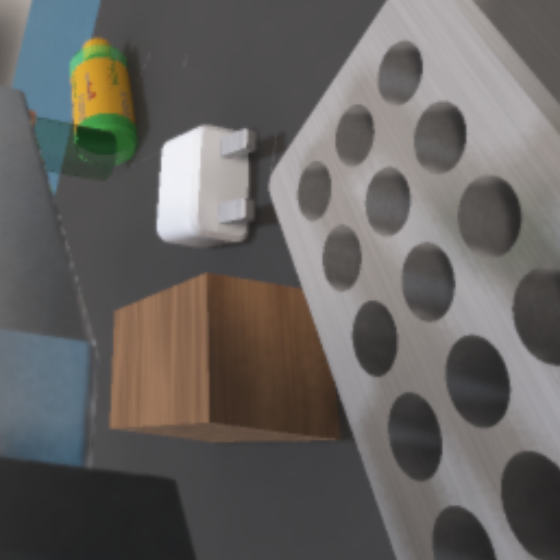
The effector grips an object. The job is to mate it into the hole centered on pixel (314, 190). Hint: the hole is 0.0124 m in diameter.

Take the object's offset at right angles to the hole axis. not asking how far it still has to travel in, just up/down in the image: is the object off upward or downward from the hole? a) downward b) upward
a

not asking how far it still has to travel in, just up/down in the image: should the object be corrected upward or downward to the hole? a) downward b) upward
b

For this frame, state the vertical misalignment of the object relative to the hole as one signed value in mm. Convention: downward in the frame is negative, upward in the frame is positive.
-1.1 mm

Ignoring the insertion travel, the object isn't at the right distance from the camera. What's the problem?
It's too far from the camera.

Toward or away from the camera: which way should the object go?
Toward the camera
